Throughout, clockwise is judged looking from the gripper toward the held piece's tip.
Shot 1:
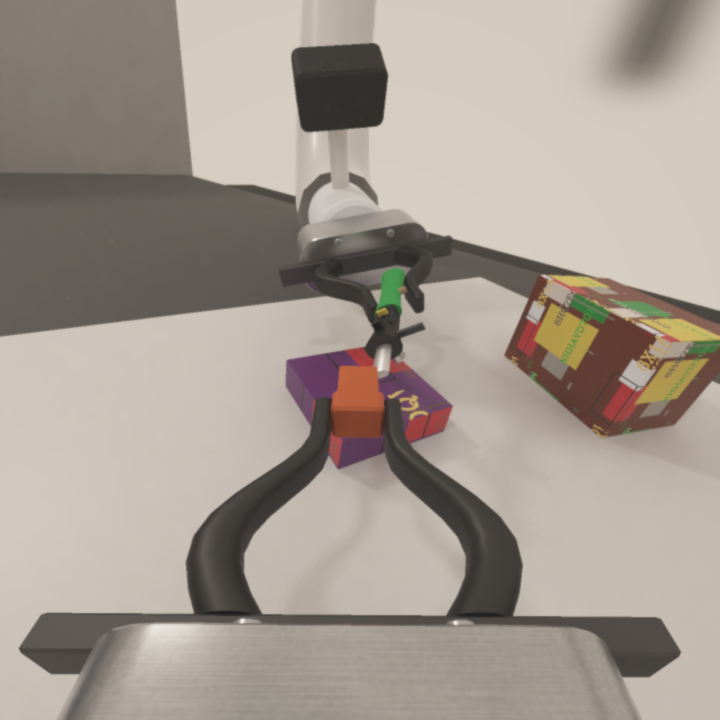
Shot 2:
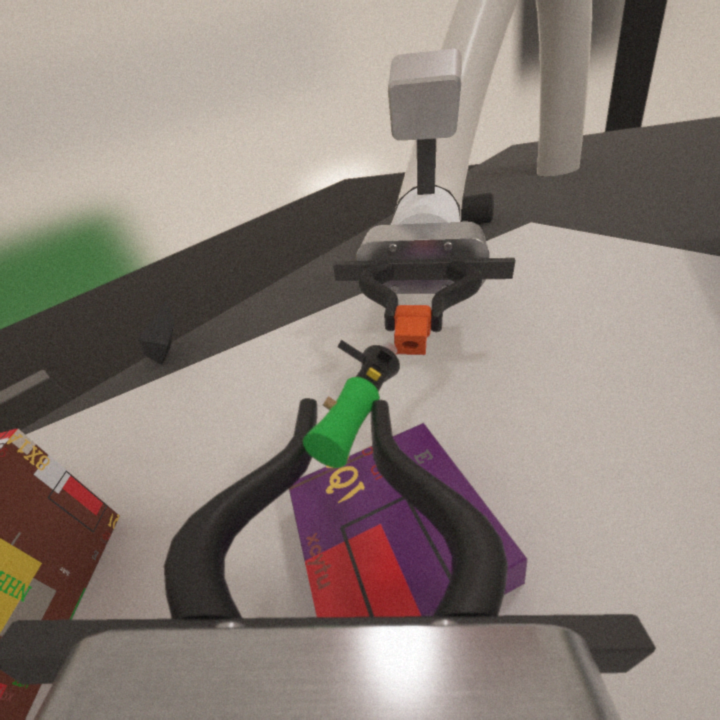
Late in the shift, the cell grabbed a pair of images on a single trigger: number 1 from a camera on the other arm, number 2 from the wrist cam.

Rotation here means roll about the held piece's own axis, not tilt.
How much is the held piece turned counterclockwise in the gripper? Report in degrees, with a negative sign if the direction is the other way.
-25
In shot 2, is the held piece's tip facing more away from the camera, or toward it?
away
